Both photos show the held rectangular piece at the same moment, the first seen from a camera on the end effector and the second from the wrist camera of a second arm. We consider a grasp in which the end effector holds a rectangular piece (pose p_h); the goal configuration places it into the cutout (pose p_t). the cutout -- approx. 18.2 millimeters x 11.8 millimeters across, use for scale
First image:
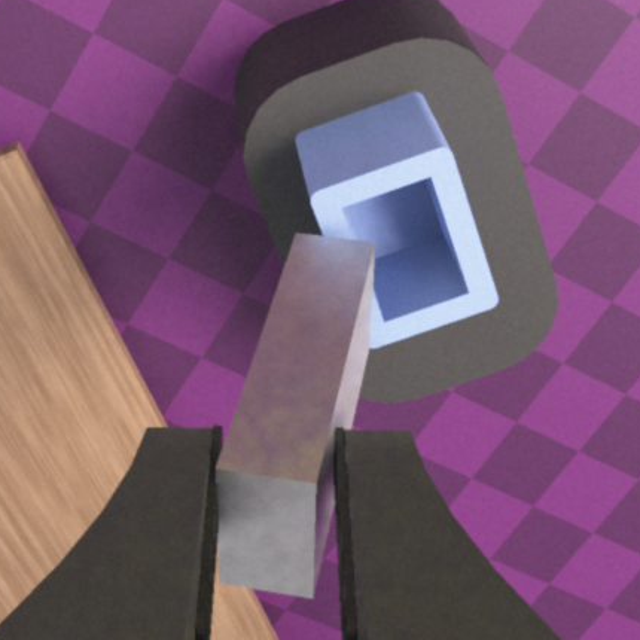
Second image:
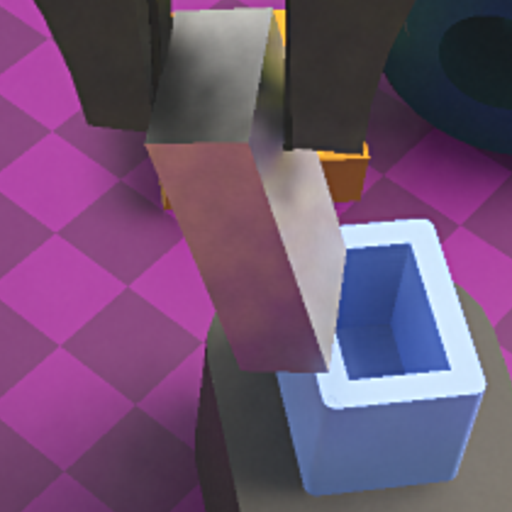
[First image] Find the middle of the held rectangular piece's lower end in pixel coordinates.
[333, 290]

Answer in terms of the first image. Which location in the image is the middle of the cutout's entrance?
[407, 251]

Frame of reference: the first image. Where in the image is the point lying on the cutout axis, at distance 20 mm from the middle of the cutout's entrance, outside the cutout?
[438, 336]

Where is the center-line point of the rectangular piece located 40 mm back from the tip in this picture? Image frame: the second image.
[213, 85]

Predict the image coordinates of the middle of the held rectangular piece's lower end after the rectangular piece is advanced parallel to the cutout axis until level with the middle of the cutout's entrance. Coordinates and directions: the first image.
[331, 281]

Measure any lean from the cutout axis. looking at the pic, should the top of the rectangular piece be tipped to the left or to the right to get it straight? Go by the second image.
right

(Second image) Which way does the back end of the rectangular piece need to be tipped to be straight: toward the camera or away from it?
The back end needs to be tipped away from the camera.

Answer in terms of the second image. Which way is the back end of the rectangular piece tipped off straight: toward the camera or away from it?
The back end is tipped toward the camera.

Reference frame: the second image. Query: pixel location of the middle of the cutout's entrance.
[380, 309]

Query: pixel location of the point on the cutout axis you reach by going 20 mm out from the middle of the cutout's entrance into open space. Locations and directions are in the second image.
[407, 197]

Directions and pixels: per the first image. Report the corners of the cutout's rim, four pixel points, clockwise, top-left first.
[341, 207], [431, 176], [469, 293], [384, 322]

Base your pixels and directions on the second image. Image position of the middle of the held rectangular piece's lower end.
[294, 308]

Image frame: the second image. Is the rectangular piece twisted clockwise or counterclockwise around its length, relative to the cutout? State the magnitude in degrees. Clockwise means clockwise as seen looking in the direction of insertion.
clockwise, 19.8 degrees

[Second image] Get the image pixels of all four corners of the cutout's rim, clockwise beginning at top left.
[313, 251], [410, 242], [451, 370], [348, 380]

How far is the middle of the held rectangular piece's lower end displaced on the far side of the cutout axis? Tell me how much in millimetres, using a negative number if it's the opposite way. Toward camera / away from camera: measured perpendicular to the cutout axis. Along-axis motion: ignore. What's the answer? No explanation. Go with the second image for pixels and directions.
-4

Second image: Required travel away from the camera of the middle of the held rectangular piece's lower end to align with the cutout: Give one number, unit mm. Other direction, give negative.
4

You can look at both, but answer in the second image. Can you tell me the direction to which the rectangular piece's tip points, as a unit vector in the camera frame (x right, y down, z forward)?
[0.26, 0.61, 0.75]

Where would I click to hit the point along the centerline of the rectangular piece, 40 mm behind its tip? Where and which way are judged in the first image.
[269, 523]

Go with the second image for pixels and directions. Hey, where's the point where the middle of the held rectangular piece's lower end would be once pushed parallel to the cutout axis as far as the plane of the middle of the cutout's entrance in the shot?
[292, 321]

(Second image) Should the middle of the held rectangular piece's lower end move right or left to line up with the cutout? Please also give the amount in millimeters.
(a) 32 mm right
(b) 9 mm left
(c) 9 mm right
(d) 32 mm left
c

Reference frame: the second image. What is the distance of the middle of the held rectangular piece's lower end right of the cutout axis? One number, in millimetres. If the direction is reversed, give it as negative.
-9

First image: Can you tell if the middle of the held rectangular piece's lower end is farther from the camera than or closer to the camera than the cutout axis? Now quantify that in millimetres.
farther, 1 mm

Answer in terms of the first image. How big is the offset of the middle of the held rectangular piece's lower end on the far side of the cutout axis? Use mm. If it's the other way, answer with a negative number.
1

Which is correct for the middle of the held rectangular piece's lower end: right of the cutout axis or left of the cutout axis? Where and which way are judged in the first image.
left

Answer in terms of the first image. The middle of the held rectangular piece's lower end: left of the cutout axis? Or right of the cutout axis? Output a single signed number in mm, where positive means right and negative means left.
-10
